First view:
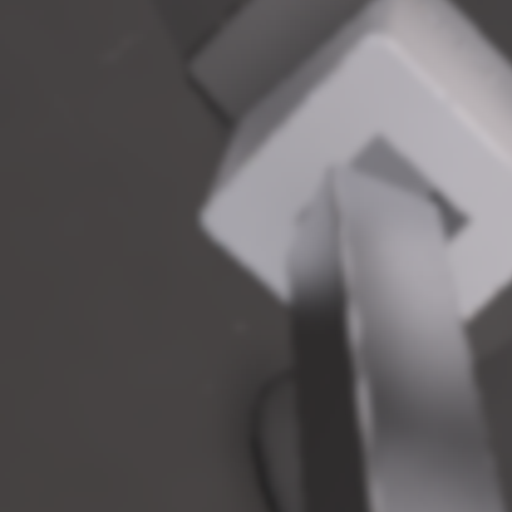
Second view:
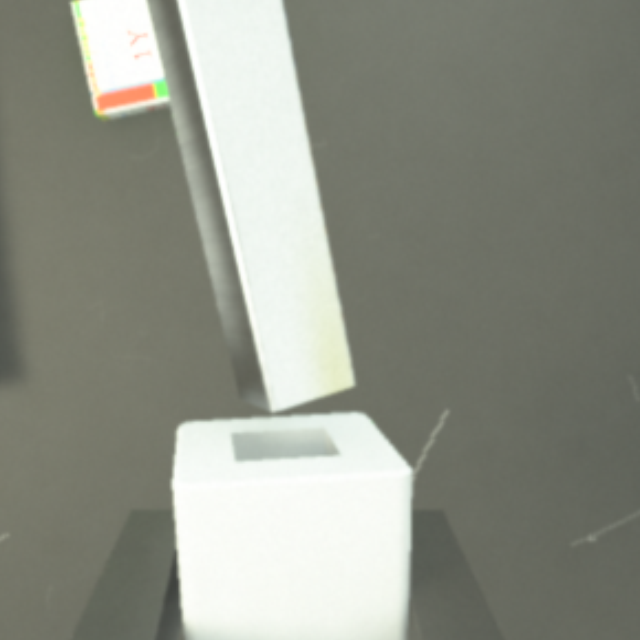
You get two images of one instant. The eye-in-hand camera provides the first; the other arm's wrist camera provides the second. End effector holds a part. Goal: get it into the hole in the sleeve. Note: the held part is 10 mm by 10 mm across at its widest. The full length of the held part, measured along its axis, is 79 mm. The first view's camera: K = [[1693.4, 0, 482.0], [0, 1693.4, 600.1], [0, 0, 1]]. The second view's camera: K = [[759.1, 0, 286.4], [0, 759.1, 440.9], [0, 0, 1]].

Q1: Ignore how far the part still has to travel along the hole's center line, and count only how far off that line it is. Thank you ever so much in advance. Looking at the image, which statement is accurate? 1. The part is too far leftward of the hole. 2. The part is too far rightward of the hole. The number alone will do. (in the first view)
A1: 1

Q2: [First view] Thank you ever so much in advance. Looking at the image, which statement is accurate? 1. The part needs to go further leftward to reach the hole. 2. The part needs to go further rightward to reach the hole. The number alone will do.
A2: 2

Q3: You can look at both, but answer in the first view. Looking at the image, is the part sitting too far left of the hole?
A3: Yes

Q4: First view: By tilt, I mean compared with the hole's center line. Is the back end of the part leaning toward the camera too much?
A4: No

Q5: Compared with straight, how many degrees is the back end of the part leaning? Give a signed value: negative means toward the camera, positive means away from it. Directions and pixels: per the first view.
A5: +6°

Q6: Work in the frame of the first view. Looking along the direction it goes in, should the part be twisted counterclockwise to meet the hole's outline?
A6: No.

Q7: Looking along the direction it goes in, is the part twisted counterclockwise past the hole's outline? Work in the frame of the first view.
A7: Yes.

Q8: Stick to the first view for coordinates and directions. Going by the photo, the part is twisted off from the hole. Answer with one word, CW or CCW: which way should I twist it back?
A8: CW

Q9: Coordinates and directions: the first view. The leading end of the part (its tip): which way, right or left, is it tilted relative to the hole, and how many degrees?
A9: Left, 8°

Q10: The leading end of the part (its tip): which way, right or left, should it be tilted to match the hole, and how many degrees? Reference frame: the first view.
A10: Right, 8°

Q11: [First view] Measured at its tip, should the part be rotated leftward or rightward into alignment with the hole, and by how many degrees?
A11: Rightward, 8°
